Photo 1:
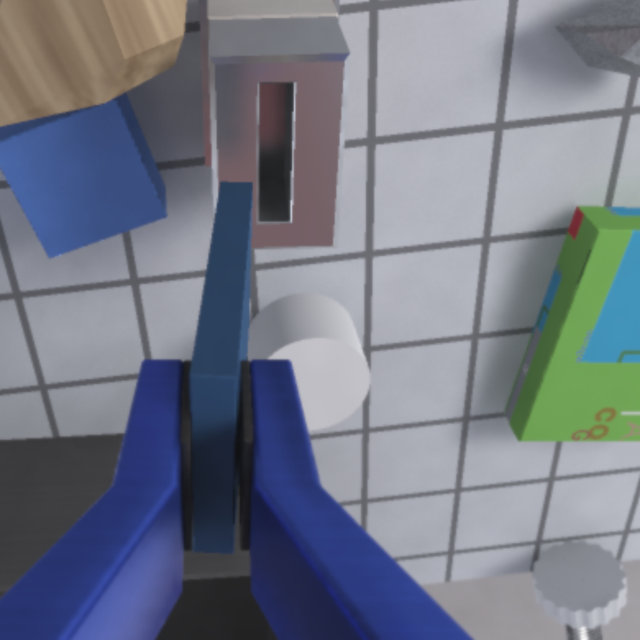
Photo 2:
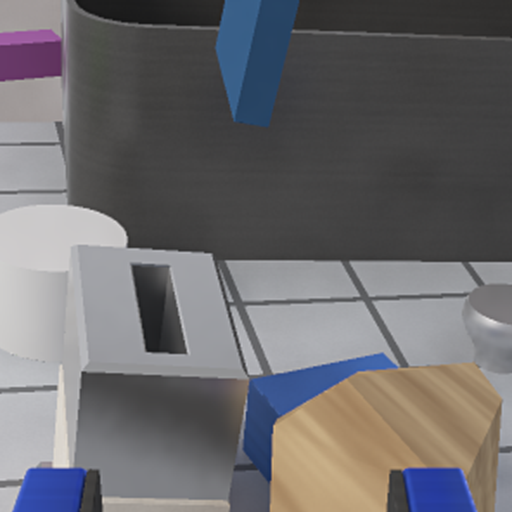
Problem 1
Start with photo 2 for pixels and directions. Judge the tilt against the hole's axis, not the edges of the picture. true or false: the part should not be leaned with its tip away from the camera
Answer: true
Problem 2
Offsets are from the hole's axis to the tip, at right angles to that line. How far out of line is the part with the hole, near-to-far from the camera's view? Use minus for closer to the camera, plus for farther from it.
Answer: +3.9 mm
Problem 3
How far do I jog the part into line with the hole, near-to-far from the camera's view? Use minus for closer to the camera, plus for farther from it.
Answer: -3.9 mm
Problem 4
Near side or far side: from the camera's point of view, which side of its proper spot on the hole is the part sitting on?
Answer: Far side
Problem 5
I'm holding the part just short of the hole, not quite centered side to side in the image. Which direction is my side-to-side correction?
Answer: Leftward.
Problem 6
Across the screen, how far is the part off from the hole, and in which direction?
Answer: 9.8 mm to the right
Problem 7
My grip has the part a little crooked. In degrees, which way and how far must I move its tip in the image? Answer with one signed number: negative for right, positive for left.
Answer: -4°
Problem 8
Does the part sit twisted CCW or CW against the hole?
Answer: It sits twisted 2° CW.
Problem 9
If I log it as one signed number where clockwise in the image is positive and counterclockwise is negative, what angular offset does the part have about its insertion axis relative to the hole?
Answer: 2°
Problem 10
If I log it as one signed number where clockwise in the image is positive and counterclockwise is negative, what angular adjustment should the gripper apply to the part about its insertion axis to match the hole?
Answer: -2°
